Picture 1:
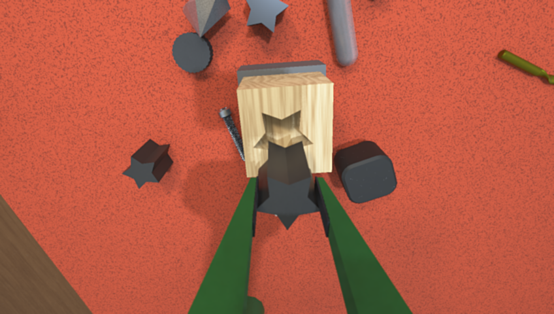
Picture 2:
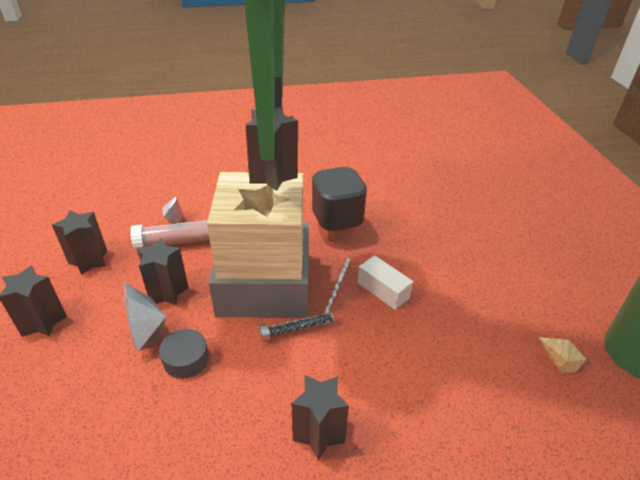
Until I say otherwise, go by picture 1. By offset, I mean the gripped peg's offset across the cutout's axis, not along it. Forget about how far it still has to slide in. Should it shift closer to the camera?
Yes
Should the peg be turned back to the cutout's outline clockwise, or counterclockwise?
counterclockwise
